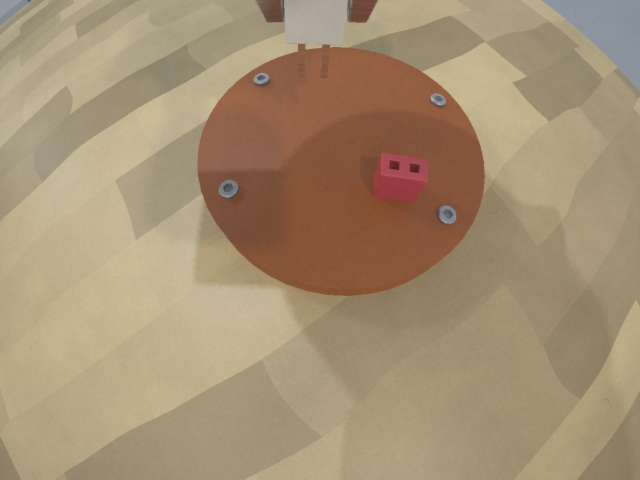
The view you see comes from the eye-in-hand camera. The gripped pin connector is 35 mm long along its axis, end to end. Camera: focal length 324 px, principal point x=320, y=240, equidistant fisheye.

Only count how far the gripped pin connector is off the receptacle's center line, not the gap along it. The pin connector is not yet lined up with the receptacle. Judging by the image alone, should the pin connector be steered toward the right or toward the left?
Toward the right

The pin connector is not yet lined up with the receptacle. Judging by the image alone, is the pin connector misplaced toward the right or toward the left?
Toward the left

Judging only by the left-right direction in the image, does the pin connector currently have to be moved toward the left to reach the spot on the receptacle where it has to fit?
No

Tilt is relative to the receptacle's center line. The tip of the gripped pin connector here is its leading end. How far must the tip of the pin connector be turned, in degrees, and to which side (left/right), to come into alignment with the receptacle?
1.8 degrees, right

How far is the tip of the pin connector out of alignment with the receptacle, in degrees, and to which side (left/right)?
1.8 degrees, left

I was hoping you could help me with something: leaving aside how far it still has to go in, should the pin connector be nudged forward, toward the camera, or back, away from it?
forward

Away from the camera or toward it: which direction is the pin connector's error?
Away from the camera.

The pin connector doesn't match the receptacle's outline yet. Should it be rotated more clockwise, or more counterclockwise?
It should be rotated more clockwise.
